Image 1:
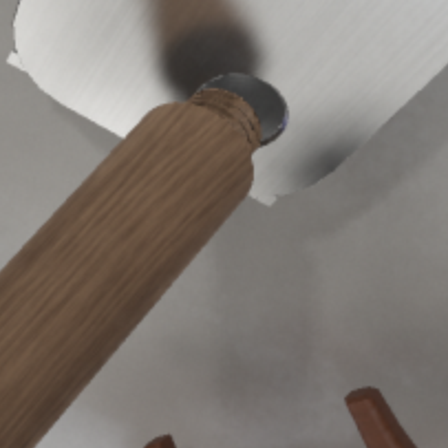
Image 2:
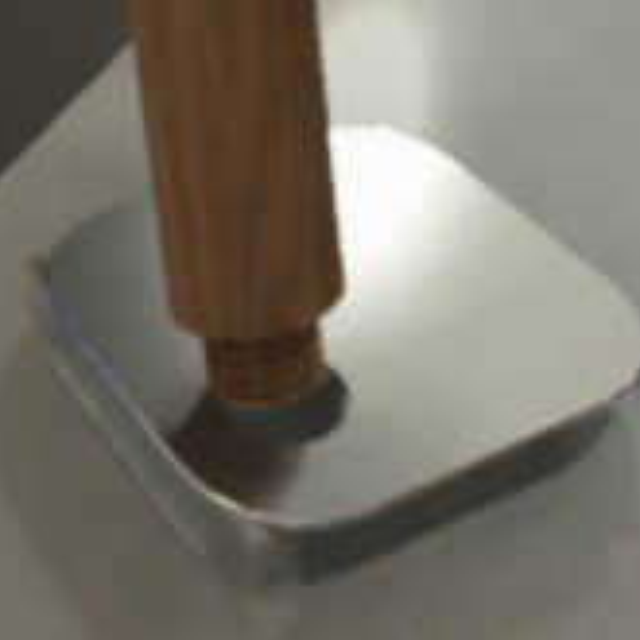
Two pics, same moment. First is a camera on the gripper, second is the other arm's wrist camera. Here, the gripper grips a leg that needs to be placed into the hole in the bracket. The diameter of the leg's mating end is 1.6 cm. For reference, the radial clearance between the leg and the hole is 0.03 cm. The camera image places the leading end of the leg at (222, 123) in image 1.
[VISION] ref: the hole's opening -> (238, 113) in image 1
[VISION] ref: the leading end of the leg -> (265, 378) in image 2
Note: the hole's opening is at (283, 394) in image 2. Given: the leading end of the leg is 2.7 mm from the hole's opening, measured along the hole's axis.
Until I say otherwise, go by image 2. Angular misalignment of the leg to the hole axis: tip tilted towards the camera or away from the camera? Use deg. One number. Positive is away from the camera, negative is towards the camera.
-10
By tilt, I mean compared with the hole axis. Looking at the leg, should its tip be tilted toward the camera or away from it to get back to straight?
away
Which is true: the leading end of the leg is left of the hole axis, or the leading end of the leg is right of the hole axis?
Left
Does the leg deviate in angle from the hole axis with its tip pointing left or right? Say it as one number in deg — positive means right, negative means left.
16
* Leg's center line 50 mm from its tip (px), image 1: (85, 278)
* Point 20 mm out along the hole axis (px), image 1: (229, 179)
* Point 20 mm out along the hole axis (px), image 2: (311, 286)
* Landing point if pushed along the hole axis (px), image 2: (262, 391)
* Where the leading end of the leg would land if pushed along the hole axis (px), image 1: (223, 115)
